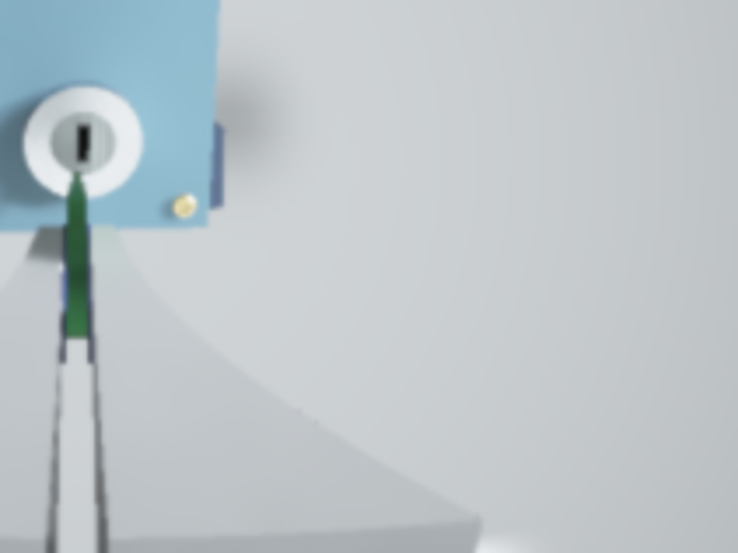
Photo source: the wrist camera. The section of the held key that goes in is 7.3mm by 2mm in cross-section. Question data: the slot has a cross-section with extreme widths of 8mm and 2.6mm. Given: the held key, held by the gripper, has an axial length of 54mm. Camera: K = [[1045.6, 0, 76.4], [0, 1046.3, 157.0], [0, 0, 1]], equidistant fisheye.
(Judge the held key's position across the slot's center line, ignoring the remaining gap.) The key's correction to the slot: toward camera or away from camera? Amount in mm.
Toward camera, 5.1 mm.
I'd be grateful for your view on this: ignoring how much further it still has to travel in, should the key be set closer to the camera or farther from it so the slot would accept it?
closer
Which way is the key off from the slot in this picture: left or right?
left
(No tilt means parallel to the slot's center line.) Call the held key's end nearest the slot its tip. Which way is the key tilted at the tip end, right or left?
Right
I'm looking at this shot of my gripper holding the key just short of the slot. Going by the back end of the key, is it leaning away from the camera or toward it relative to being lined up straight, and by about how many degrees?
Toward the camera, 5°
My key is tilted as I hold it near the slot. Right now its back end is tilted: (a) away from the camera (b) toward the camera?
b
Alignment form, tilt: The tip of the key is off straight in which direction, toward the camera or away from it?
The tip is off straight by 5° away from the camera.
